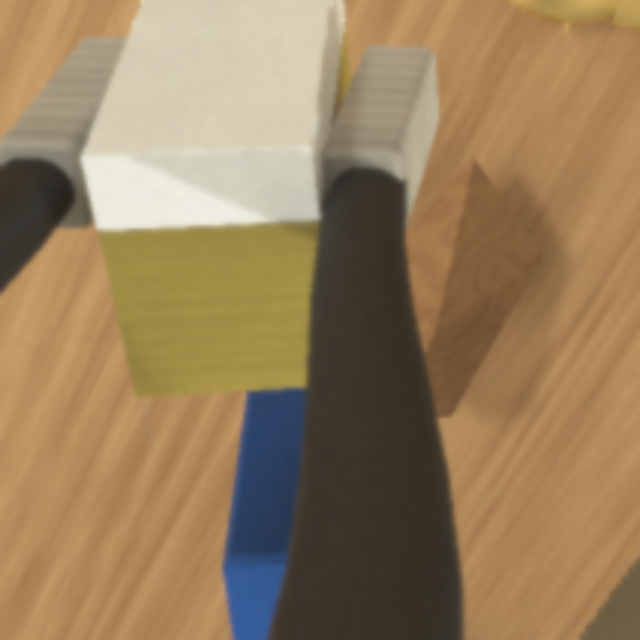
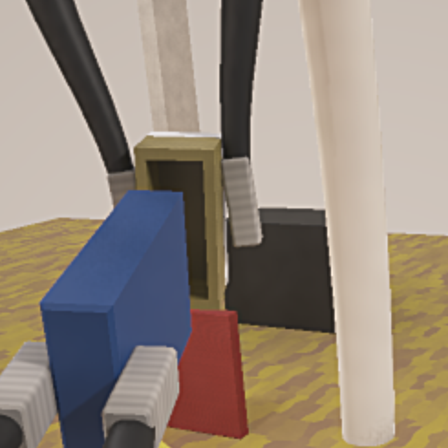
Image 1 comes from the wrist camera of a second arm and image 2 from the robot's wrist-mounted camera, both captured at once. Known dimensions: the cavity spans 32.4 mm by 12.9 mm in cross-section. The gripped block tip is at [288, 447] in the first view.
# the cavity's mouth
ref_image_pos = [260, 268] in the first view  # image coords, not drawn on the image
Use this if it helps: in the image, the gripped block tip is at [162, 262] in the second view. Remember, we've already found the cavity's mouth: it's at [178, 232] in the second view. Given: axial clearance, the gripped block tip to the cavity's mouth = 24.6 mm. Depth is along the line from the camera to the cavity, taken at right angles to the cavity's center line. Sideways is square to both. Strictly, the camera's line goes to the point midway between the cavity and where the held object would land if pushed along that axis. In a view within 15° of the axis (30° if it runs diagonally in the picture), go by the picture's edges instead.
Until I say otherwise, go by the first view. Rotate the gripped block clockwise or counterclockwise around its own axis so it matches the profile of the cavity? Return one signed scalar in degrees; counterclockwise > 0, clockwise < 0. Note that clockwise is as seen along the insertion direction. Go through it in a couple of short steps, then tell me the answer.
Across its tip, its midline runs from [245, 448] to [330, 446]
Matched to the cavity, that would run from [245, 448] to [330, 446]
So it's rolled about 0°
Answer: 0
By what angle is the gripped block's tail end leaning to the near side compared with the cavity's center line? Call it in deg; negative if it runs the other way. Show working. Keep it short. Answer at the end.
Tip at [288, 447]
10 mm back along its center line: [293, 506]
If it were straight, that would be at [298, 512]
The difference has a component of 6.0 px to the far side
At about 6.23 px/mm, that's 6.0 / 6.23 = 1.0 mm
Its tail end leans asin(1.0 / 10) = 6° that way, so its tip points to the near side
Answer: -6
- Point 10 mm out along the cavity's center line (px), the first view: [272, 345]
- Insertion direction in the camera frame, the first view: [0.03, -0.84, -0.55]
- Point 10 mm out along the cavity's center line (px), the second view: [172, 243]
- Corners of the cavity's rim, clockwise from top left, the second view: [145, 159], [203, 161], [208, 299], [155, 298]
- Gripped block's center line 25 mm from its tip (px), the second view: [135, 310]
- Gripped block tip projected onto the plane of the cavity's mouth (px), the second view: [178, 233]
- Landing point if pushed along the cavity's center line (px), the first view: [260, 266]
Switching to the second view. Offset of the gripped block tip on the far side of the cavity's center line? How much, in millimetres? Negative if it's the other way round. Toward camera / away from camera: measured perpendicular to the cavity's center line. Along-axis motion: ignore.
0.2
